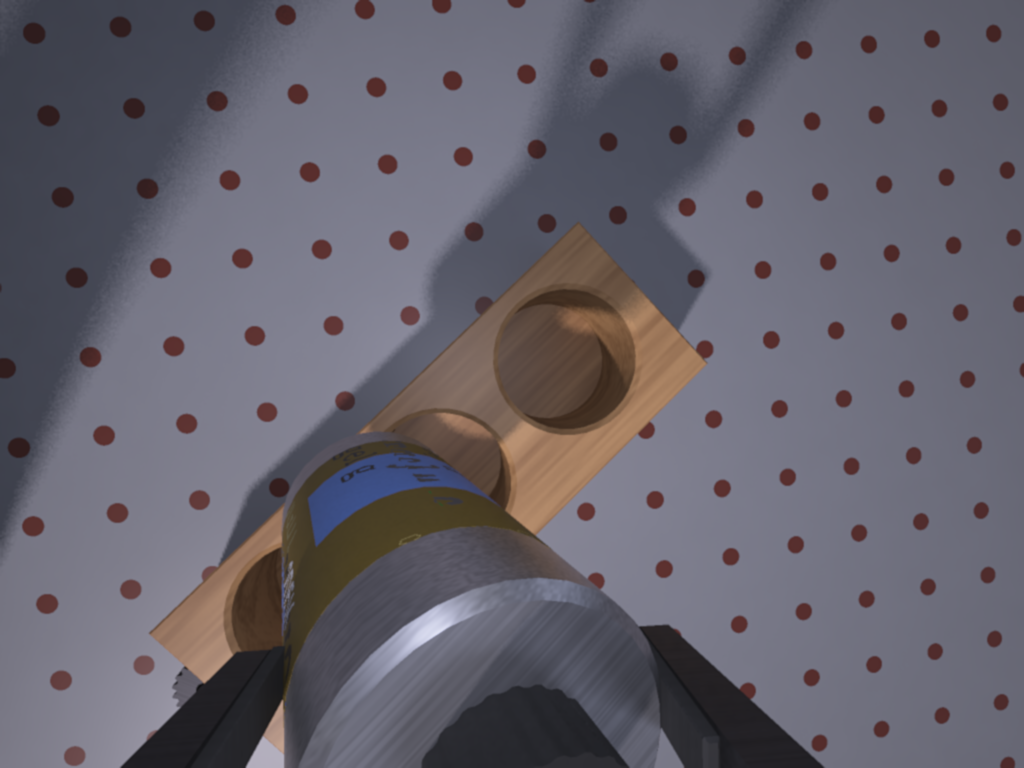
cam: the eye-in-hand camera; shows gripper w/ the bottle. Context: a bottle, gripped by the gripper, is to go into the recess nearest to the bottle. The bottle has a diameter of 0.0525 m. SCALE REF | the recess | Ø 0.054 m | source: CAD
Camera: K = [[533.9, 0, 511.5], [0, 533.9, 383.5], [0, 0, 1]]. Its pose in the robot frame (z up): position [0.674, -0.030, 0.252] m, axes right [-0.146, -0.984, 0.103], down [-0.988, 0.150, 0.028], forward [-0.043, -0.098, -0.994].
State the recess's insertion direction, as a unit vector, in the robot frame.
[0.00, 0.00, -1.00]

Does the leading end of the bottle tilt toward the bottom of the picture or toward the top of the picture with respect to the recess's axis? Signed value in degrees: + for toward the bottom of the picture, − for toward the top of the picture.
-4.5

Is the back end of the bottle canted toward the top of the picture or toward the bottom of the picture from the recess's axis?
down

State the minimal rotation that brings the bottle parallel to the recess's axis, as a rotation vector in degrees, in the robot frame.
[-17, 7, 0]

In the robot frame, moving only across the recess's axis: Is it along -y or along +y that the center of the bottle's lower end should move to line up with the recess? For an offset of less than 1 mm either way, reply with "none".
-y

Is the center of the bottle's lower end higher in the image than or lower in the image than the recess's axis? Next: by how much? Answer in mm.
1.4 mm lower

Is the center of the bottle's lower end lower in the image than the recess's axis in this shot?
yes

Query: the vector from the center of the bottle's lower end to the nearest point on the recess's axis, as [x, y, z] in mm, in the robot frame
[-1.5, -19.4, 0.0]

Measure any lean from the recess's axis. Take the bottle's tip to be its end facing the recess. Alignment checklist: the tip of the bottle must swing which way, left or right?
right

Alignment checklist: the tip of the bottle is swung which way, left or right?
left

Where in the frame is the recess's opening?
(440, 485)

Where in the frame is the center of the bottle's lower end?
(373, 513)

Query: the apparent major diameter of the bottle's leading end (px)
165

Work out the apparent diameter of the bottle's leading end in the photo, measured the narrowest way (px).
146

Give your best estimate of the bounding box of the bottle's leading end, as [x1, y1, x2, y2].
[289, 437, 449, 589]

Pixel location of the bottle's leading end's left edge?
(289, 524)

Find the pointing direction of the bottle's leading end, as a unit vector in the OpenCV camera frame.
[-0.40, -0.10, 0.91]

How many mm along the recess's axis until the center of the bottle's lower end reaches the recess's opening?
Hard to tell from nearly end-on: about 21 to 43 mm. A look from the side would settle it.

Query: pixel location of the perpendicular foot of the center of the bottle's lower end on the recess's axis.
(436, 507)

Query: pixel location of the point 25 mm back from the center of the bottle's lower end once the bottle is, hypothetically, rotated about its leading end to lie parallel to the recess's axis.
(359, 539)

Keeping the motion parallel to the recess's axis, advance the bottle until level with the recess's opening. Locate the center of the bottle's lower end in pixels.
(387, 490)
